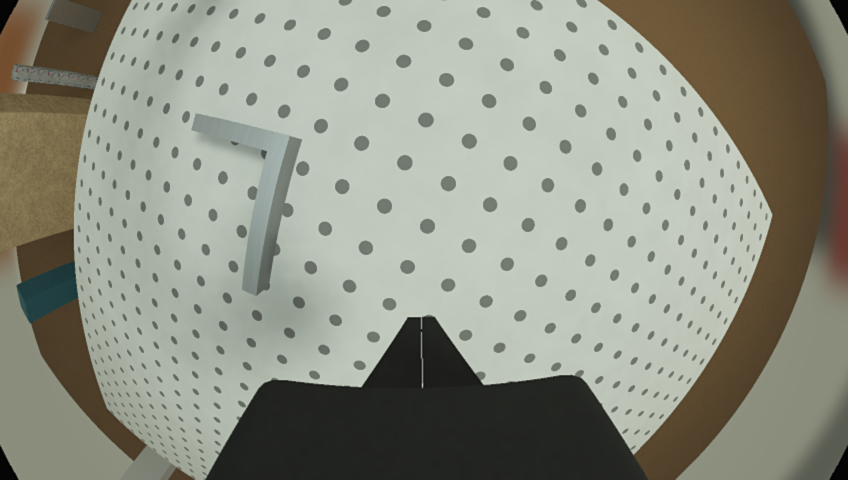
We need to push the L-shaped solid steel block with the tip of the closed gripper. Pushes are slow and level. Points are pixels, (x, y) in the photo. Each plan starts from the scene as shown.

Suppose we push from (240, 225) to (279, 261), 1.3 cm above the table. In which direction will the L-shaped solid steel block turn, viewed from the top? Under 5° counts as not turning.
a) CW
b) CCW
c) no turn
b

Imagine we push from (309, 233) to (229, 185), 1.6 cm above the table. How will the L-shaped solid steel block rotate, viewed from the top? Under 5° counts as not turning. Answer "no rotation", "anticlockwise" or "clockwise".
clockwise

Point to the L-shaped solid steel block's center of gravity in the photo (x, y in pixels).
(253, 181)

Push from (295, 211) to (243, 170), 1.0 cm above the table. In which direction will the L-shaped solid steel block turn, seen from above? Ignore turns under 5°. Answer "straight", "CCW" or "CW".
straight

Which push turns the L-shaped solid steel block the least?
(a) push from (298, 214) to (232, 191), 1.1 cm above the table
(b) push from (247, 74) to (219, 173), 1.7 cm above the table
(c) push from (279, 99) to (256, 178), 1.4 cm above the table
(c)

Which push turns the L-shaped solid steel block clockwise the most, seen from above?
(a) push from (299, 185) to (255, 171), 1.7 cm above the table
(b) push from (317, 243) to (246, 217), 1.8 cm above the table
(b)
